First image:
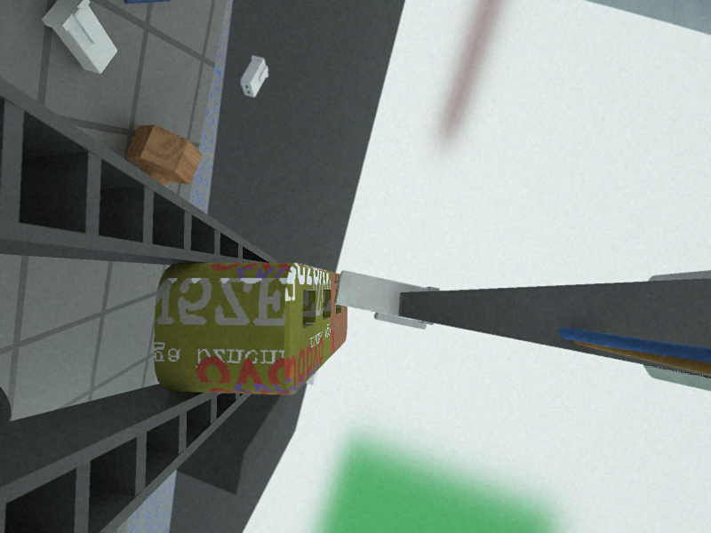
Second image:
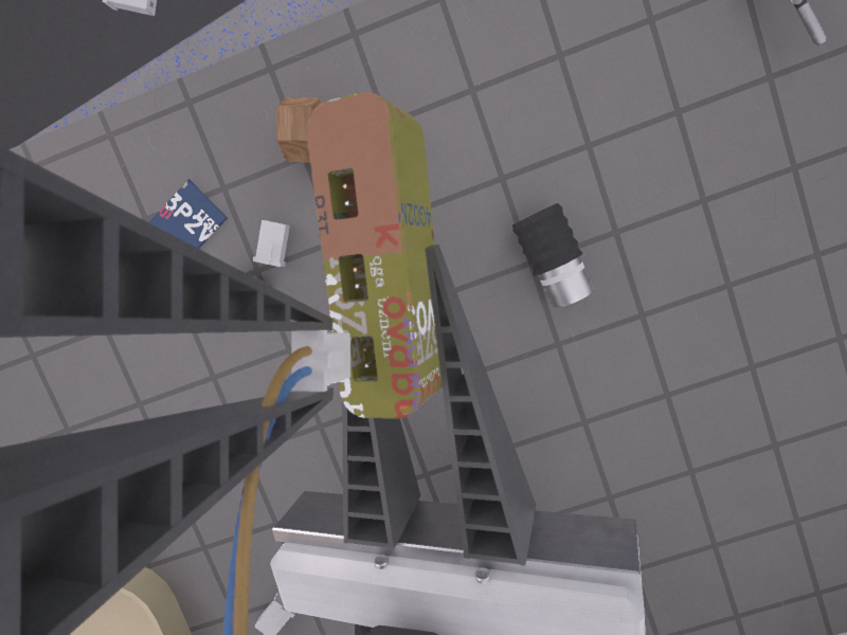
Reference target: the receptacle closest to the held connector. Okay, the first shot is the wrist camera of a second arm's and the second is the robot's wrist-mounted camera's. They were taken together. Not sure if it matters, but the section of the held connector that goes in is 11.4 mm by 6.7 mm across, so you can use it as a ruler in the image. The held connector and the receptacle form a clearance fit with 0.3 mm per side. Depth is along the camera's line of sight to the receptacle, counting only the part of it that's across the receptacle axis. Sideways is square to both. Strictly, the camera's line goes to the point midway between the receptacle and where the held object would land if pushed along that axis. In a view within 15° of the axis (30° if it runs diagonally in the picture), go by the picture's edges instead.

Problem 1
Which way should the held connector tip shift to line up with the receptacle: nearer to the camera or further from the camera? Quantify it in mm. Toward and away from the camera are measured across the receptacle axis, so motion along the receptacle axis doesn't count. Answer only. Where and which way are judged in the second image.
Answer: nearer, 3 mm

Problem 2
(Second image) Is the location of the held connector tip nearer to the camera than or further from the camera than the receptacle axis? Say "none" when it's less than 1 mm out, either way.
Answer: further

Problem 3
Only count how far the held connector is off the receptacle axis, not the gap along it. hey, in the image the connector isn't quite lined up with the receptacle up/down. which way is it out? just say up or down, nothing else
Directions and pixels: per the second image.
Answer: up

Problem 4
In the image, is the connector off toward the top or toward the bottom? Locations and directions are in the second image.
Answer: Top

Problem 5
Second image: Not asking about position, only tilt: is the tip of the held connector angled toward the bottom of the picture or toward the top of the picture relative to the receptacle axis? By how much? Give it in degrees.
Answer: down, 4°

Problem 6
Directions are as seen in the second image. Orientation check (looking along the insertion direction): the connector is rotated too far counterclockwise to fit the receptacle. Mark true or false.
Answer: False

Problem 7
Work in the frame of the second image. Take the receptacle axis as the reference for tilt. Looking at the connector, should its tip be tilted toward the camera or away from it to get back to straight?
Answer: toward

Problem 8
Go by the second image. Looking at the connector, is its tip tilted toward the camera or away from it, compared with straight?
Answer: away
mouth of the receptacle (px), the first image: [309, 307]
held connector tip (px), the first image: [337, 287]
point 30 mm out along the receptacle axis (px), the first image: [462, 309]
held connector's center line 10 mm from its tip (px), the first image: [385, 297]
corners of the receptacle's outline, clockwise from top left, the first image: [303, 289], [315, 289], [315, 323], [302, 328]
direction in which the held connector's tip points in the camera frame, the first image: [-0.98, -0.21, -0.05]
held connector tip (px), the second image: [337, 355]
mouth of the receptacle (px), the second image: [362, 359]
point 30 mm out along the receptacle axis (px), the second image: [294, 393]
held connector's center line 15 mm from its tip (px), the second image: [315, 359]
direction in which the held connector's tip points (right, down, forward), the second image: [0.16, 0.02, 0.99]
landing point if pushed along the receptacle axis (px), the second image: [348, 351]
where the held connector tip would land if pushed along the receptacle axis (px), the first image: [312, 287]

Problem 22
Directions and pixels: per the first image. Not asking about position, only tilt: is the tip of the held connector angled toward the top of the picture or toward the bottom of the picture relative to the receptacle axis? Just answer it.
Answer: up

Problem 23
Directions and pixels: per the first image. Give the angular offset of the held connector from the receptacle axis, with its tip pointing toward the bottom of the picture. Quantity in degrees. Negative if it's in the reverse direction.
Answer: -11

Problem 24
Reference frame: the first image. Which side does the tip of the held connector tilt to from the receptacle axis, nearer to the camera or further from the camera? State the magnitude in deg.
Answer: nearer, 9°

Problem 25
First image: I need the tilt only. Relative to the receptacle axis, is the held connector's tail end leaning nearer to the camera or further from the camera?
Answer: further
